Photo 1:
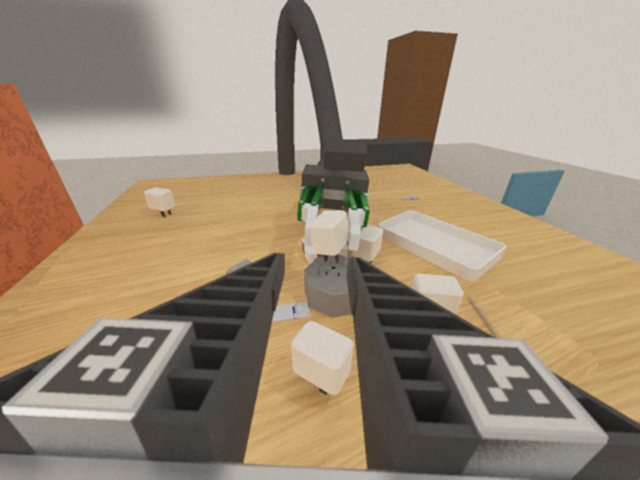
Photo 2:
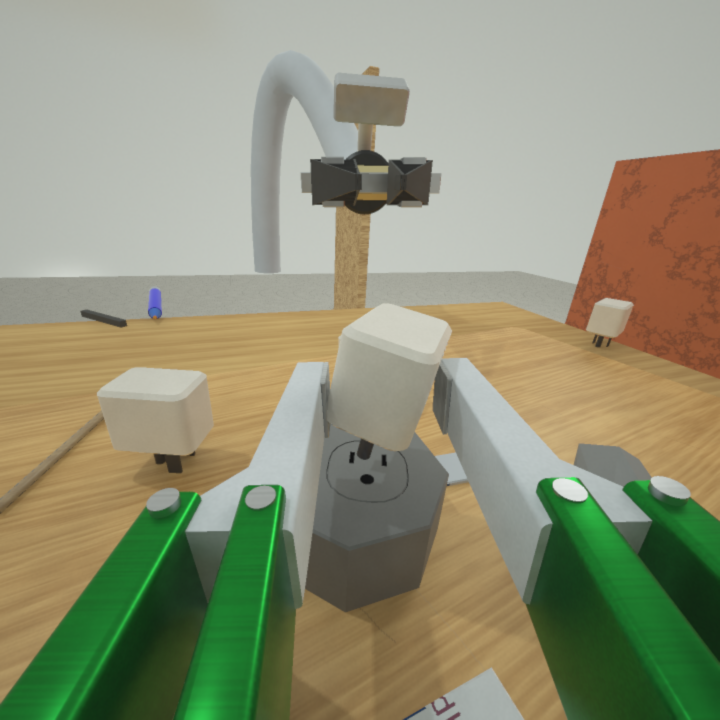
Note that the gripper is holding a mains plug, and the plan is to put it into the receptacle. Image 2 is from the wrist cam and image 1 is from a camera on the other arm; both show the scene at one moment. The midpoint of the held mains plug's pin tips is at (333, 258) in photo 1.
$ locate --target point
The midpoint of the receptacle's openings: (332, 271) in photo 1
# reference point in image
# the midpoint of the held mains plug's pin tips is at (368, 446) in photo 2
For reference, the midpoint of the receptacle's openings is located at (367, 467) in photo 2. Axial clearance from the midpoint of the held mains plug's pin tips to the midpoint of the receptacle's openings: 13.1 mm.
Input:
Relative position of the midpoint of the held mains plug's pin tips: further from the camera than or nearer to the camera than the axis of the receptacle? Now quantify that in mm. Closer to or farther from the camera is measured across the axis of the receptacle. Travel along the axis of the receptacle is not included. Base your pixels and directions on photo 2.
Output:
3.6 mm nearer
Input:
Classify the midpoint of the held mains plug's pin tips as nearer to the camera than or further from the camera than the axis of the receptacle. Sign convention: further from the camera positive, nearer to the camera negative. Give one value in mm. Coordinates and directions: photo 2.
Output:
-3.6
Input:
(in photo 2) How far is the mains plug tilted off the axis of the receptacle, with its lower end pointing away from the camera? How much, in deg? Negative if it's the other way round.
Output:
+1
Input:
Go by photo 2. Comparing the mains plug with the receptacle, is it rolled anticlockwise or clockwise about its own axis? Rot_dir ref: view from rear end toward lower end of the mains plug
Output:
Clockwise
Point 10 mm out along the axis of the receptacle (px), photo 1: (333, 263)
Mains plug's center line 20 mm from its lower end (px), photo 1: (331, 242)
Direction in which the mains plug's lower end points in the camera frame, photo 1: [0.15, 0.88, 0.45]
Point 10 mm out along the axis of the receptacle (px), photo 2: (369, 446)
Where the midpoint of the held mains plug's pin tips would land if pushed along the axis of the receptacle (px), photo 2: (366, 474)
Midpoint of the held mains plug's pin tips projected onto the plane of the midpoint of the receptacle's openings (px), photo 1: (333, 269)
